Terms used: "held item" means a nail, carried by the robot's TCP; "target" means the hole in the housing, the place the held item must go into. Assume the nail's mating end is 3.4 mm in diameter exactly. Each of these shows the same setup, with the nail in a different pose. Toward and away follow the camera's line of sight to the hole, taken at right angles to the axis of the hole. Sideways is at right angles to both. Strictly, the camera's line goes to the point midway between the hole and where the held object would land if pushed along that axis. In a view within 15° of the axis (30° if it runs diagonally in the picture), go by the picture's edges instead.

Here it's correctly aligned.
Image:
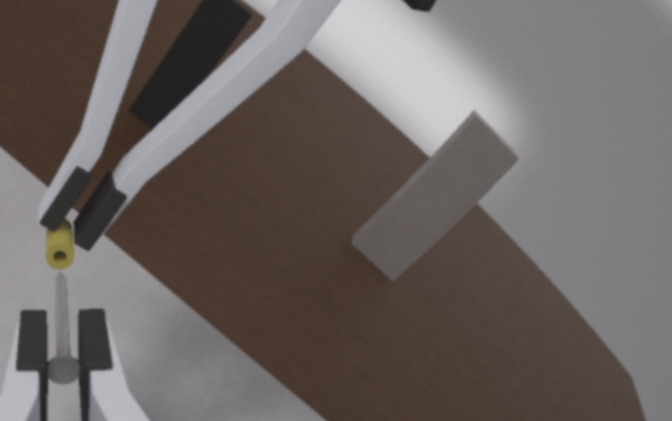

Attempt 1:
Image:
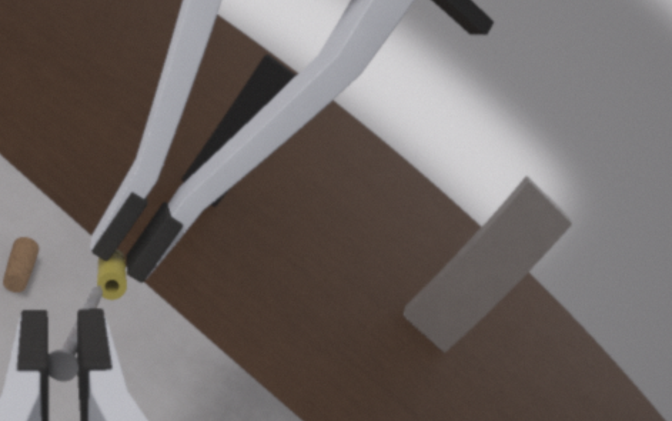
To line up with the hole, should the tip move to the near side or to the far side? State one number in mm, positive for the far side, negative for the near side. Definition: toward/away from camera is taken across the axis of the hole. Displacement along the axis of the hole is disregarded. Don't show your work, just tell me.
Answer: 0

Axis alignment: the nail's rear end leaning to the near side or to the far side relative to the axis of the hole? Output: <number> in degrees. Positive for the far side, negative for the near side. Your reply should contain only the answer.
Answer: 1

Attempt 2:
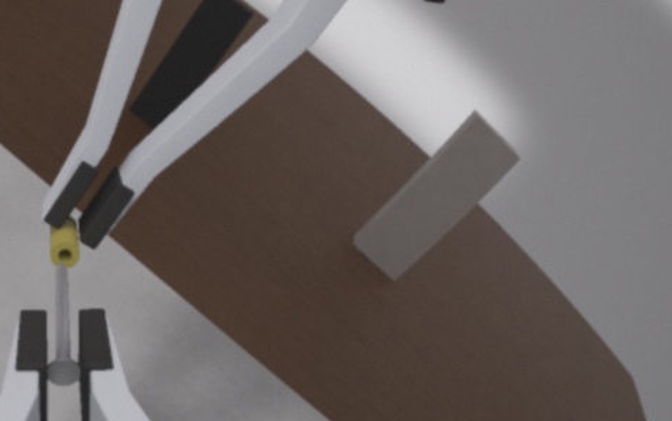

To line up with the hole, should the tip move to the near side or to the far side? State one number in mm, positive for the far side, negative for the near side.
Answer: 0

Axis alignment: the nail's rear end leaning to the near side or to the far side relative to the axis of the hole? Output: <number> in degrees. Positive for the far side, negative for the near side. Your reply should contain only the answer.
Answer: 5

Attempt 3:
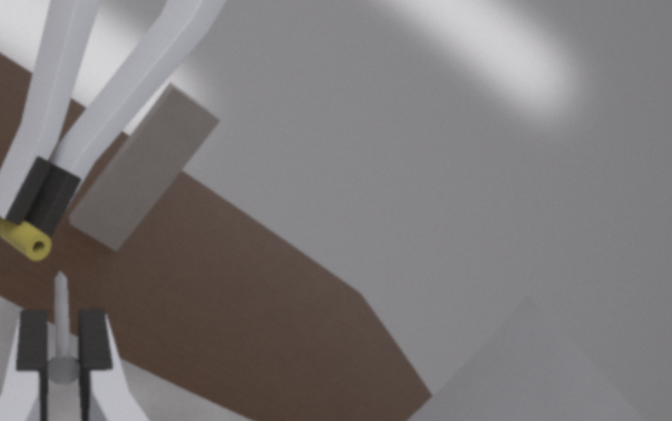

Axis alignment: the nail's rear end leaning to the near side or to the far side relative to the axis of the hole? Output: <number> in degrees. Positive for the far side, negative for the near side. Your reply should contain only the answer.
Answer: -23

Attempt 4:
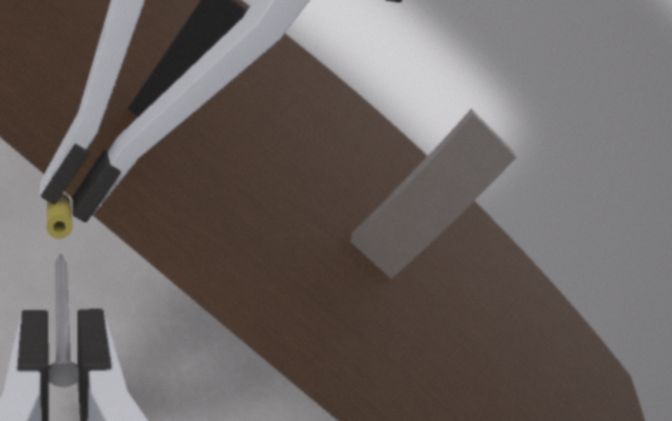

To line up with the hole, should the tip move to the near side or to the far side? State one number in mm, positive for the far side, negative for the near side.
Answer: 4

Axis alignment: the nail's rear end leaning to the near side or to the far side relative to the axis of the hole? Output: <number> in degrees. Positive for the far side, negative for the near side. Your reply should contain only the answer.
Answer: 9

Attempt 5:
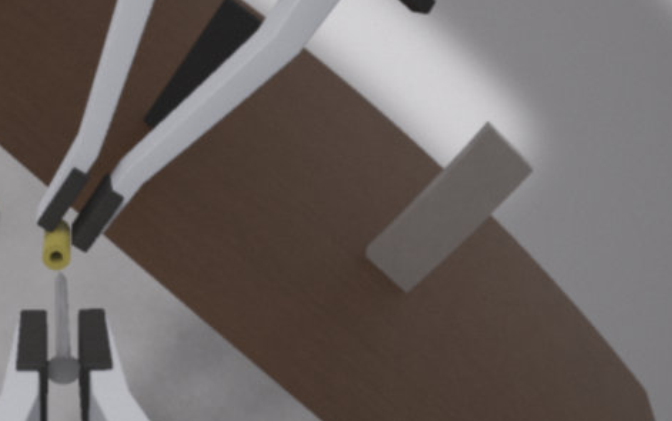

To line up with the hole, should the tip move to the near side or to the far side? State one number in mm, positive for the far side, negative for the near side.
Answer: 0

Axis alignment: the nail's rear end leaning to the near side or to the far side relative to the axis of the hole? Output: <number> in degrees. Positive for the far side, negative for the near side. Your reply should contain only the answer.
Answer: 1
